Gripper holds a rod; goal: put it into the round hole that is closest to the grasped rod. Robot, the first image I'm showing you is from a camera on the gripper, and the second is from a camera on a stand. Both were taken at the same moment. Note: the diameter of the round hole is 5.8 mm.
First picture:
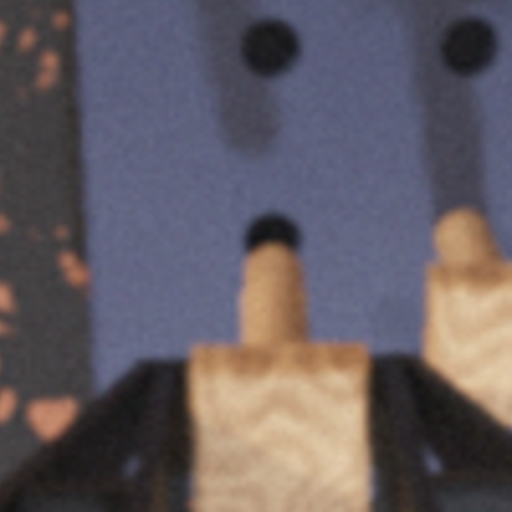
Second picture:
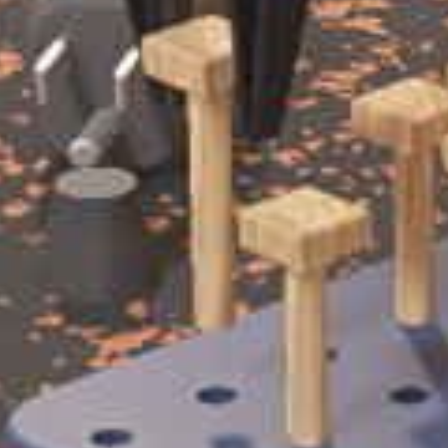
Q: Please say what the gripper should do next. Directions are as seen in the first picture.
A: It's lined up and straight, so push it straight in.
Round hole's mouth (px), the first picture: (272, 240)
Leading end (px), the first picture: (274, 275)
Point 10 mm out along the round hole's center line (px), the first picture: (273, 271)
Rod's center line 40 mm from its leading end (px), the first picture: (280, 439)
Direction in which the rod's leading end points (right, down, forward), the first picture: [-0.03, -0.37, 0.93]
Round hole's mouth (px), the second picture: (216, 395)
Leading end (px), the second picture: (214, 323)
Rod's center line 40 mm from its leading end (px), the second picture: (208, 52)
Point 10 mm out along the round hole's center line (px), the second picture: (215, 330)
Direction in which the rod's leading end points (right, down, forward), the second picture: [-0.03, 0.91, 0.41]
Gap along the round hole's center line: 11.1 mm
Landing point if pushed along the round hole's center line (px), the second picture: (217, 395)
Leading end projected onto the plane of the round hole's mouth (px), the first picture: (273, 241)
